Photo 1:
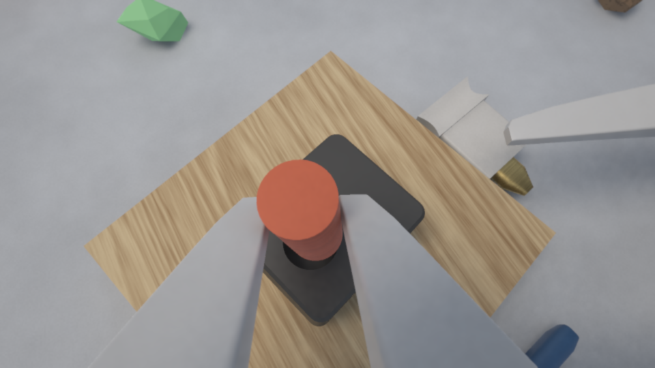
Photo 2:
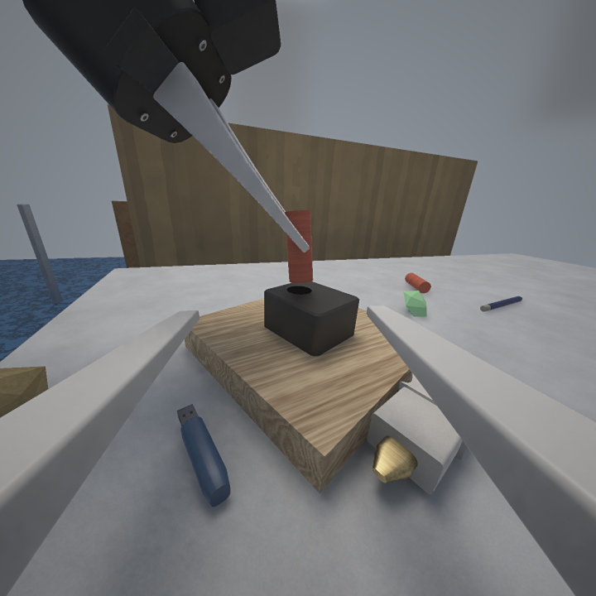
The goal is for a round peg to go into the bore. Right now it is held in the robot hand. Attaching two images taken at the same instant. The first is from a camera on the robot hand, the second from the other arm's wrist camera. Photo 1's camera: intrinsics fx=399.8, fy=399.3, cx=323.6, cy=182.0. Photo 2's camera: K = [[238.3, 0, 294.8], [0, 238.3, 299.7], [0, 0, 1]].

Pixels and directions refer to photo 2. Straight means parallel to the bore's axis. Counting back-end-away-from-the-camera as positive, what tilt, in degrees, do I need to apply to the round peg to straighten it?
-5 degrees
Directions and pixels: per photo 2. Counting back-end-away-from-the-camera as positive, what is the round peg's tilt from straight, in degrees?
5 degrees
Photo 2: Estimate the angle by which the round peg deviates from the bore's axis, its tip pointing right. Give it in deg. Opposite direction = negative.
6
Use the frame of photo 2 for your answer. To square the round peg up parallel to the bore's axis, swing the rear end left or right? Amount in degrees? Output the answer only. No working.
Right, 6 deg
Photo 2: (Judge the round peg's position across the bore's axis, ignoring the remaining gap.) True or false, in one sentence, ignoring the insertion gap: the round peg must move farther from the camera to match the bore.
True, it must move farther from the camera.
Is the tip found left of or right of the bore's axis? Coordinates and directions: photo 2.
Right
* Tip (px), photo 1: (315, 233)
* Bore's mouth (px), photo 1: (310, 242)
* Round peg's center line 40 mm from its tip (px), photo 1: (301, 206)
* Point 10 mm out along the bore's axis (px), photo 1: (310, 234)
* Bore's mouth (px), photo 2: (299, 290)
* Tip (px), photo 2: (301, 280)
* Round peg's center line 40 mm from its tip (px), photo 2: (298, 223)
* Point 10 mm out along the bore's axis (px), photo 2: (300, 277)
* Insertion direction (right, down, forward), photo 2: [-0.05, 0.92, 0.38]
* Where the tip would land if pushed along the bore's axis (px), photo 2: (300, 290)
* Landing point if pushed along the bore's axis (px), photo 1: (315, 239)
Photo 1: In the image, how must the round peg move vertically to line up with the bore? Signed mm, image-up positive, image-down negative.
-1.0 mm
